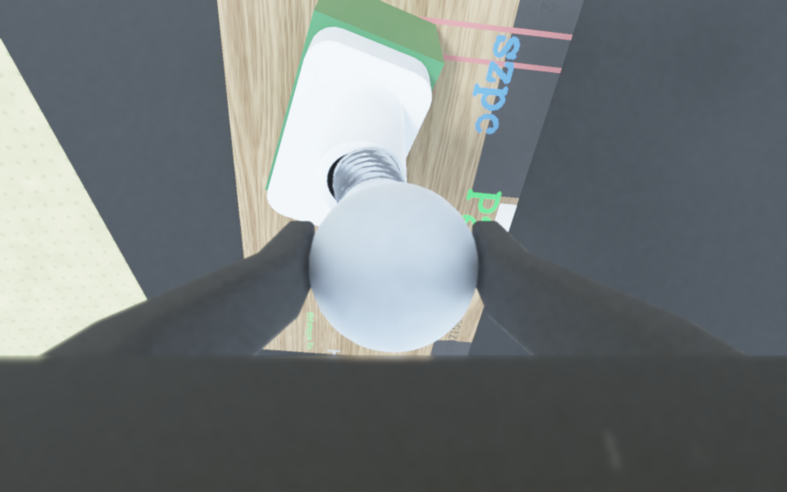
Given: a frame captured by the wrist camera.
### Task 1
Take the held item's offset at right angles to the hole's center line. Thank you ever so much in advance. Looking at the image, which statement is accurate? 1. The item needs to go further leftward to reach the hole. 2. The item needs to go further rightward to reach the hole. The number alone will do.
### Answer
1
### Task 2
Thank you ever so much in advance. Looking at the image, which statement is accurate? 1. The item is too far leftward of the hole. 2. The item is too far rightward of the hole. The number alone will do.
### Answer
2
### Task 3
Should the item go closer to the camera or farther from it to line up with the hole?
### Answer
Farther
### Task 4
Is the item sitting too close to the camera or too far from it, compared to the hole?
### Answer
Too close
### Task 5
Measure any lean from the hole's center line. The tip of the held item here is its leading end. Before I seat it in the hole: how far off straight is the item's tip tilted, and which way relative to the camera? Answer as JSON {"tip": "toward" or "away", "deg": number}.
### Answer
{"tip": "away", "deg": 5}
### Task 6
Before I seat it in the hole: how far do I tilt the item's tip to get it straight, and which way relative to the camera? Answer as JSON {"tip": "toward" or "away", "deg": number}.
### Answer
{"tip": "toward", "deg": 5}
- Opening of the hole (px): [360, 182]
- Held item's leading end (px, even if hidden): [366, 177]
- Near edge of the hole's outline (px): [363, 151]
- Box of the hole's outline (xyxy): [326, 151, 395, 210]
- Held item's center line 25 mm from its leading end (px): [376, 211]
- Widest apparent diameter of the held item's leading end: 63 px
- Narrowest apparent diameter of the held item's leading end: 56 px
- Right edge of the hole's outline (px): [395, 185]
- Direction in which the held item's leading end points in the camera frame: [-0.18, -0.57, 0.80]
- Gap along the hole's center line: 6 mm
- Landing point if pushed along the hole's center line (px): [367, 170]
